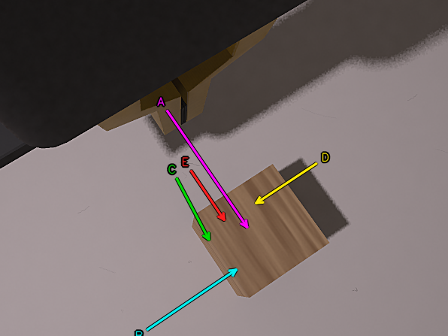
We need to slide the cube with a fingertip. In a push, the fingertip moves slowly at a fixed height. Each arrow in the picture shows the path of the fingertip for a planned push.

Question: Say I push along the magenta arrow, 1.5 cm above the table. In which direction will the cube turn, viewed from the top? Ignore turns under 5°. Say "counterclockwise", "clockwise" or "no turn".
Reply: no turn
